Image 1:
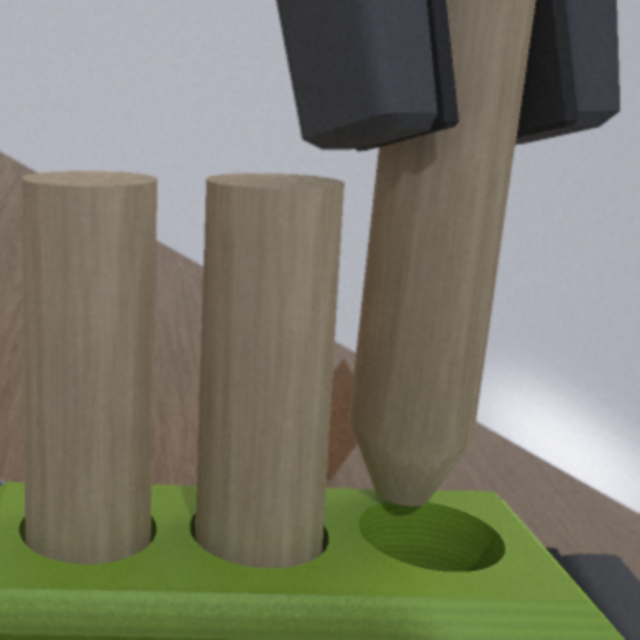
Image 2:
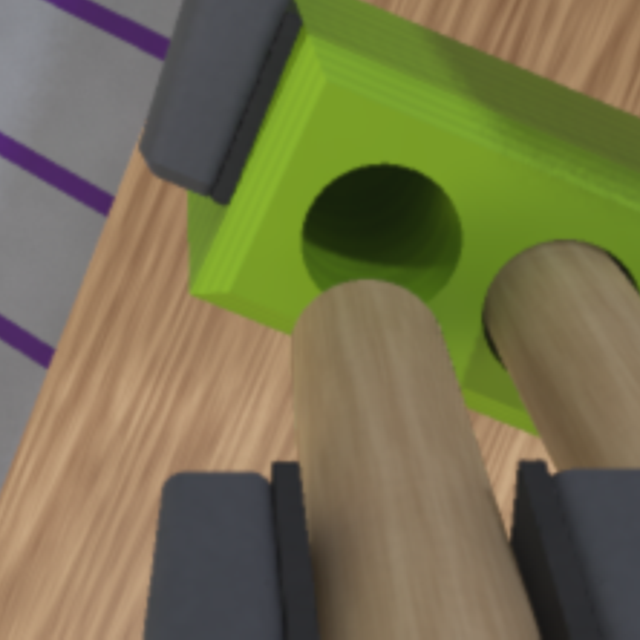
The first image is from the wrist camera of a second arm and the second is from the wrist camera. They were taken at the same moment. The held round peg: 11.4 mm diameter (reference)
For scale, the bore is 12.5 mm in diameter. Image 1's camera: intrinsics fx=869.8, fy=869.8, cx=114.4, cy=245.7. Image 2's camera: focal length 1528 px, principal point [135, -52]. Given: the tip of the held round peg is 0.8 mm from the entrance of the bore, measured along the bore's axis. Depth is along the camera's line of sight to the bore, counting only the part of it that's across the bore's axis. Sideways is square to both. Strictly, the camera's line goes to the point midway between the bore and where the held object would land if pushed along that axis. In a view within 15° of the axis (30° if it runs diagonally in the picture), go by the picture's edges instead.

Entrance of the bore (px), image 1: [429, 533]
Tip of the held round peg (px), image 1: [401, 493]
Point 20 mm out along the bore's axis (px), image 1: [448, 319]
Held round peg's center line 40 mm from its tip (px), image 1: [454, 74]
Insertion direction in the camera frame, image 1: [-0.01, 0.98, 0.19]
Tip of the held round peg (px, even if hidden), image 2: [359, 316]
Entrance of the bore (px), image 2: [381, 240]
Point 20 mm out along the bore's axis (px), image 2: [423, 352]
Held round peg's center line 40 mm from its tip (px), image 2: [420, 622]
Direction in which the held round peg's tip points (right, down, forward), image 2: [0.07, -0.16, 0.98]
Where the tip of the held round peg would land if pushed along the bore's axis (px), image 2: [358, 312]
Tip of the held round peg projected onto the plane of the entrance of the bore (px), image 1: [400, 501]
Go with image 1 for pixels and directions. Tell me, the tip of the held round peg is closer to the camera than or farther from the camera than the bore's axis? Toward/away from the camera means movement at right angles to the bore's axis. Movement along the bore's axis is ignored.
Farther
